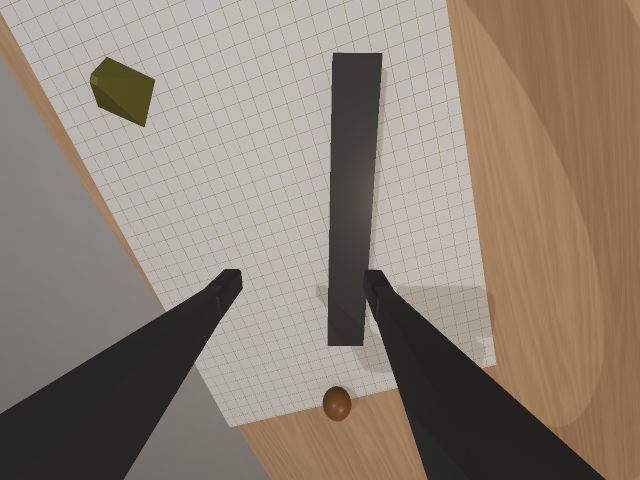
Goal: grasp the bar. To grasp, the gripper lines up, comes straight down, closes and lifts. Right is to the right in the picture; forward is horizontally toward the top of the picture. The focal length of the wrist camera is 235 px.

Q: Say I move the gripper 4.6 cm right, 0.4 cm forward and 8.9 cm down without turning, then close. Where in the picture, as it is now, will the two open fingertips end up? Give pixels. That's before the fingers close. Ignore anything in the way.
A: (325, 233) and (397, 233)

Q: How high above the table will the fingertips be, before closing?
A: 0.3 cm

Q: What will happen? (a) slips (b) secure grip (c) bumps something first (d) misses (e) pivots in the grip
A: b
